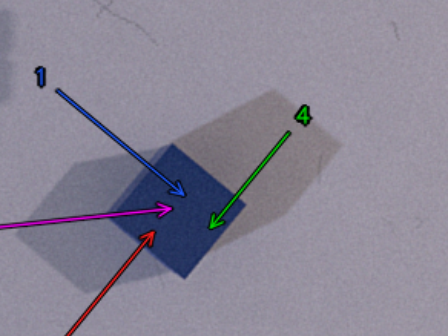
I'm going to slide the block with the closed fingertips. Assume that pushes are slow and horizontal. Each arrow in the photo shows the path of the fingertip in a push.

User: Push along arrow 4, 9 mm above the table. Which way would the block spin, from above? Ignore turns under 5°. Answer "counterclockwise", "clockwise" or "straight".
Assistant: clockwise
